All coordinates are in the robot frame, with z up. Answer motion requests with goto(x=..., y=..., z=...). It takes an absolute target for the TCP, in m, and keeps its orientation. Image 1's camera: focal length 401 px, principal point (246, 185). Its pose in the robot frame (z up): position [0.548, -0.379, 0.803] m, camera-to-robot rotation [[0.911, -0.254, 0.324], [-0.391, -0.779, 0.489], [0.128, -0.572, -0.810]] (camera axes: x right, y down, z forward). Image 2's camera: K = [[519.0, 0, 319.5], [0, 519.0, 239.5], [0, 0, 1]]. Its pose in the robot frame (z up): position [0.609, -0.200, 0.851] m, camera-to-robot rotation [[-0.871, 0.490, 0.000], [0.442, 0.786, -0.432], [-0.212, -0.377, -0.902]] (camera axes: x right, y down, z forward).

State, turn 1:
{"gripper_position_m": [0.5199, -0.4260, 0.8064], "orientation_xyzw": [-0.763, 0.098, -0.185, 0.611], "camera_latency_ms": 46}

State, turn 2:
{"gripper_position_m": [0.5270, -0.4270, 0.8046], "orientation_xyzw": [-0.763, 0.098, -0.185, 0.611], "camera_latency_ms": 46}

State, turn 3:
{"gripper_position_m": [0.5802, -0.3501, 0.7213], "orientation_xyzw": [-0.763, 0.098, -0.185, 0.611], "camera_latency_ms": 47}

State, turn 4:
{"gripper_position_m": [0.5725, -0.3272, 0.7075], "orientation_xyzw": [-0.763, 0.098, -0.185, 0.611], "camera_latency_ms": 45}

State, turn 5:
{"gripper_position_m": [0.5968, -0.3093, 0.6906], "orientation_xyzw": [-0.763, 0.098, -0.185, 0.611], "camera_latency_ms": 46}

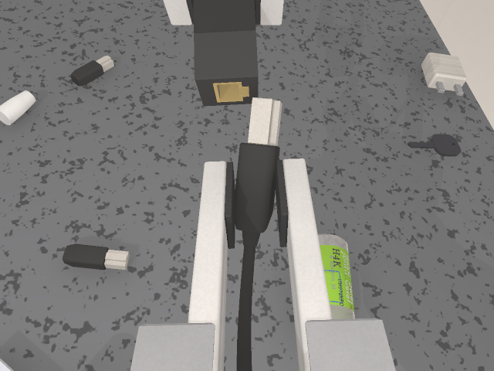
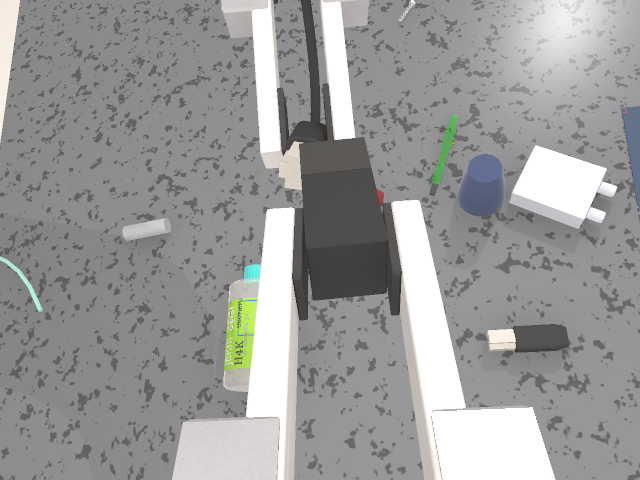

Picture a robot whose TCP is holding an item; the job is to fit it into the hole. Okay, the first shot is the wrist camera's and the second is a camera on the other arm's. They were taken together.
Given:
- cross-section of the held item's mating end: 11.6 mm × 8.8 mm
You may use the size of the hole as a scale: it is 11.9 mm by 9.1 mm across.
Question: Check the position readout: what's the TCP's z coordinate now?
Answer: 0.6906 m
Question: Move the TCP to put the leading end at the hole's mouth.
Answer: goto(x=0.5856, y=-0.3036, z=0.6916)
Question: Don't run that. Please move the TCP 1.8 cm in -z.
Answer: goto(x=0.5968, y=-0.3093, z=0.6726)
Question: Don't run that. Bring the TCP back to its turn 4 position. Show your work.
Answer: Now at [0.5968, -0.3093, 0.6906]
Move by [-0.0243, -0.0179, 0.0169]
x: 0.5968 - 0.0243 = 0.5725
y: -0.3093 - 0.0179 = -0.3272
z: 0.6906 + 0.0169 = 0.7075
Answer: goto(x=0.5725, y=-0.3272, z=0.7075)
